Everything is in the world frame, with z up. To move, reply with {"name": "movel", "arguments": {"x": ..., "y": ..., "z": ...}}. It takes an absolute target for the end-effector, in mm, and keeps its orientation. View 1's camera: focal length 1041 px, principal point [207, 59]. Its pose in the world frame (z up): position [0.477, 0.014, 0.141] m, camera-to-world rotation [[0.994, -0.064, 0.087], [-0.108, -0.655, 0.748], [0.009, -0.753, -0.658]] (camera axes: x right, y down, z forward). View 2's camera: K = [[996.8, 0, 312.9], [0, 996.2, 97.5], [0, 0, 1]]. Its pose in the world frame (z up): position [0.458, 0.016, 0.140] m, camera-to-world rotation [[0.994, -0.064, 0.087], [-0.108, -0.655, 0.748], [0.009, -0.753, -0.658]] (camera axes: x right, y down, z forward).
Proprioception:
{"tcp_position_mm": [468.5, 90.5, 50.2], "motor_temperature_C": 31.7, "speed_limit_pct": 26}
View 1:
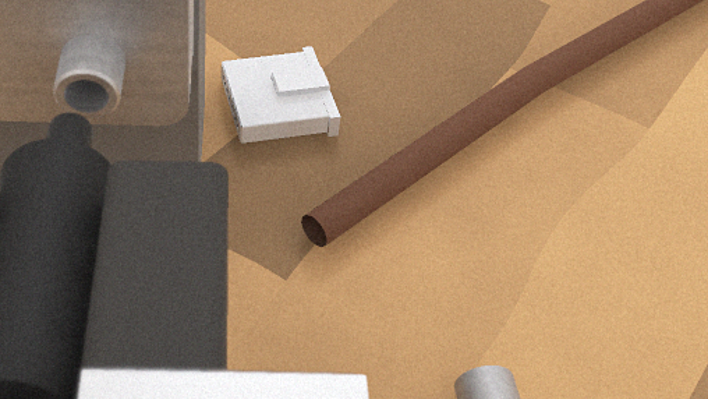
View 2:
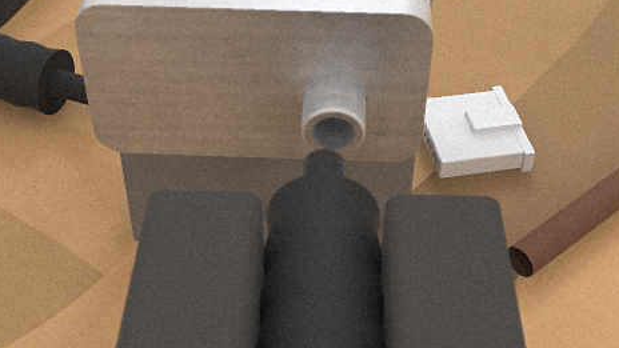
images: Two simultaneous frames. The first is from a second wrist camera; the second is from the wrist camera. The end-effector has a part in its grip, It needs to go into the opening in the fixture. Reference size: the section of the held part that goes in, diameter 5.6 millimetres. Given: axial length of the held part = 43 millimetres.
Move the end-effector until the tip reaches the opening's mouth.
{"name": "movel", "arguments": {"x": 470.5, "y": 96.7, "z": 49.9}}

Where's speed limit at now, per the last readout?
26%
